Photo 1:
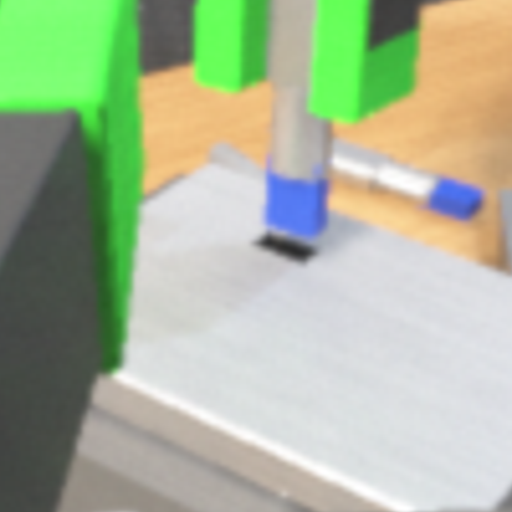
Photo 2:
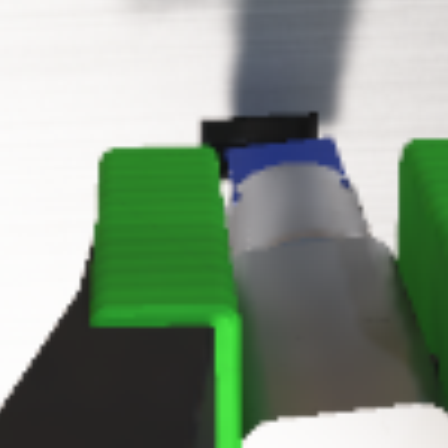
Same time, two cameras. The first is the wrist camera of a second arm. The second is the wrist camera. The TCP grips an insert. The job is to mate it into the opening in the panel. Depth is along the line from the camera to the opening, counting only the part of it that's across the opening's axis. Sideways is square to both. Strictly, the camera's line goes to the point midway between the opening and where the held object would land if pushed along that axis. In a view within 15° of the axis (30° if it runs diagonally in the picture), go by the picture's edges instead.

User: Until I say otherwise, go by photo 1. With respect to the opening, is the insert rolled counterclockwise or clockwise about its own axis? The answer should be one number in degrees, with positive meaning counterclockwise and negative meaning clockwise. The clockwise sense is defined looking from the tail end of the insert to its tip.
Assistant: 5

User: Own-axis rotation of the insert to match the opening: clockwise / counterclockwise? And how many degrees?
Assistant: 5 deg clockwise

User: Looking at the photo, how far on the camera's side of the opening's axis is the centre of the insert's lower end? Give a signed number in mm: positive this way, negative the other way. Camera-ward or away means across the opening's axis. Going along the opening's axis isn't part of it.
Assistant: 0.8

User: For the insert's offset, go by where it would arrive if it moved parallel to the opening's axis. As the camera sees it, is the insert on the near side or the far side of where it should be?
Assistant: the near side

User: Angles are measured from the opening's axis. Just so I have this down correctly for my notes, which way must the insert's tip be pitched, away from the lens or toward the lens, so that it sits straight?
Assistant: Away

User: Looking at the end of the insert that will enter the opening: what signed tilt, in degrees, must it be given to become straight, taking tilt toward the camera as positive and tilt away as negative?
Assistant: -7°

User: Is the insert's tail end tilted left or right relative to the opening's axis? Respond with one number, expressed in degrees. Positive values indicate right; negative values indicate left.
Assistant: -2

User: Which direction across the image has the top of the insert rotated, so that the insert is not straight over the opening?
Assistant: Left

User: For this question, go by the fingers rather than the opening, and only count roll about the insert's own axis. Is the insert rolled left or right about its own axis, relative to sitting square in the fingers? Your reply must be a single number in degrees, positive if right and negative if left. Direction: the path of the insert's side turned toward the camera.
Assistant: 5

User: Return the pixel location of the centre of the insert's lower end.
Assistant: (295, 227)

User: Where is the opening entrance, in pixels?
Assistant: (286, 247)

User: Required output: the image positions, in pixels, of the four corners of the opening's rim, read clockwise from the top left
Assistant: (254, 243), (270, 232), (318, 250), (302, 263)

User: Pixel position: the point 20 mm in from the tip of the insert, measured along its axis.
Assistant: (302, 121)

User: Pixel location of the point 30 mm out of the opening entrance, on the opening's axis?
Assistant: (300, 96)

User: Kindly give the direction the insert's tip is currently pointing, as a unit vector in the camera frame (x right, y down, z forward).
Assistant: [-0.06, 0.94, 0.34]

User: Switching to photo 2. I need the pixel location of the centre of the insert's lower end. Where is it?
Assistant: (282, 168)

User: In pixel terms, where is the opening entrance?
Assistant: (259, 147)

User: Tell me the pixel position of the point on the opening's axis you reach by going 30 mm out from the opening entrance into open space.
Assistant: (314, 299)

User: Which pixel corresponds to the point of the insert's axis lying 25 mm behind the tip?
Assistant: (306, 272)

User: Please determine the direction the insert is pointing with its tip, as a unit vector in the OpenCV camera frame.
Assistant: [-0.02, -0.43, 0.90]

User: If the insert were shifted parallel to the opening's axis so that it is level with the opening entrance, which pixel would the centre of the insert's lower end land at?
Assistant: (274, 148)

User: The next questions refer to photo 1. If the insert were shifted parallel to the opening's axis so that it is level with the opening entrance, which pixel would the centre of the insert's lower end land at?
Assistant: (292, 250)
